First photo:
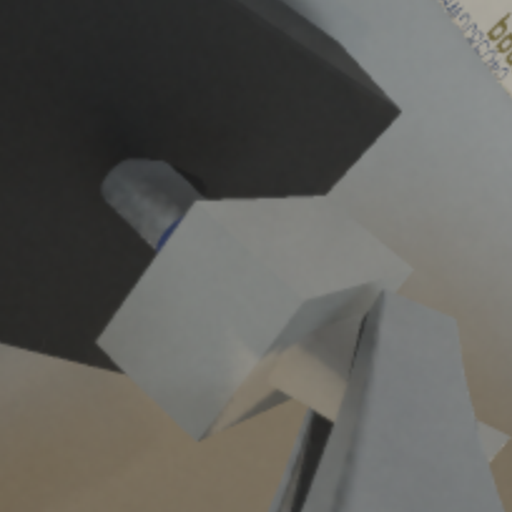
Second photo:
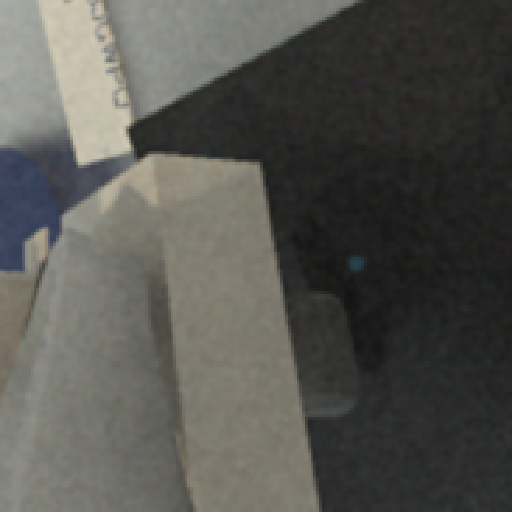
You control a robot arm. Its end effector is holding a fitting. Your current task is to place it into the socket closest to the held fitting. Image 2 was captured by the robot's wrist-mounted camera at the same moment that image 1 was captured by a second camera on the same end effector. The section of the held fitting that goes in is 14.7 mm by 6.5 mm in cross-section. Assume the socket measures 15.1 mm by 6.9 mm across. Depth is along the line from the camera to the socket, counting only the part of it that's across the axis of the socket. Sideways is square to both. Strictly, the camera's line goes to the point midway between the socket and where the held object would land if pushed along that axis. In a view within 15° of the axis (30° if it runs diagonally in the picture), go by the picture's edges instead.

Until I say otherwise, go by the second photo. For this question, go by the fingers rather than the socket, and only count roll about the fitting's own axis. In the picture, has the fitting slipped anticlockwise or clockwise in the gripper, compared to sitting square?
clockwise
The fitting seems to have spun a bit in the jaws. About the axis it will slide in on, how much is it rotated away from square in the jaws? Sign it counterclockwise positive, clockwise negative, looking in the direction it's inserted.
-23.4°
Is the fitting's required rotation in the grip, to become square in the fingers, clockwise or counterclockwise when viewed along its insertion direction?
Counterclockwise
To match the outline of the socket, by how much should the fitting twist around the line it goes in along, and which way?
Clockwise, 4.0°.
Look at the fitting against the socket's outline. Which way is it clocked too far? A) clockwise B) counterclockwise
B
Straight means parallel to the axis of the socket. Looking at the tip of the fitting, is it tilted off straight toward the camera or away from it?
Toward
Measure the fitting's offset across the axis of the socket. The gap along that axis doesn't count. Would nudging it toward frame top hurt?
No
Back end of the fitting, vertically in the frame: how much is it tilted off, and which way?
20.7°, up
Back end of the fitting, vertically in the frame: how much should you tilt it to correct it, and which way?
20.7°, down
